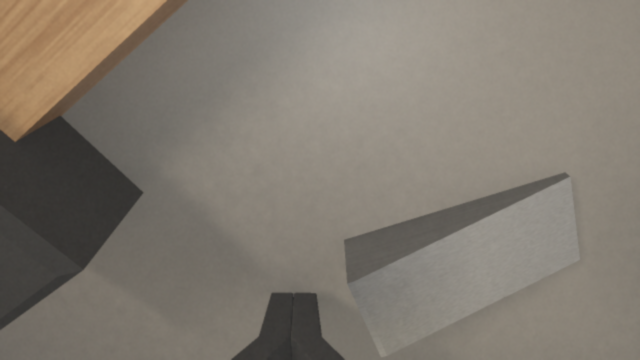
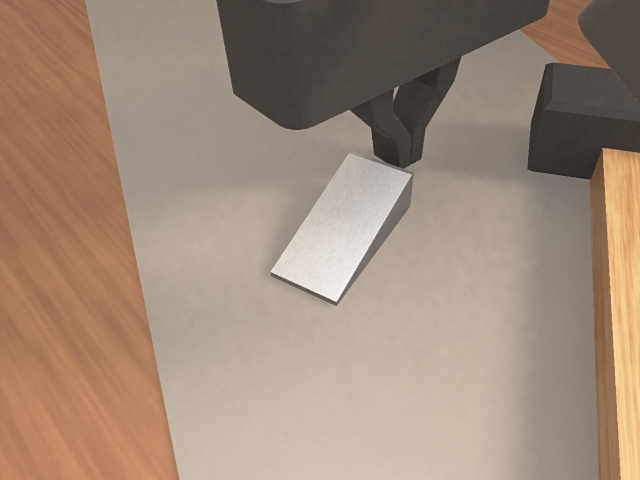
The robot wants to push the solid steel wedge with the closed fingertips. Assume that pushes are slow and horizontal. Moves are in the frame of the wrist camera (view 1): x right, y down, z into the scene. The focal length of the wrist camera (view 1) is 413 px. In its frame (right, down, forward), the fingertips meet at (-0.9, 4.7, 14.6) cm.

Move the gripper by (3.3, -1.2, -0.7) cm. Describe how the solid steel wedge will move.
It slides along with almost no turn.
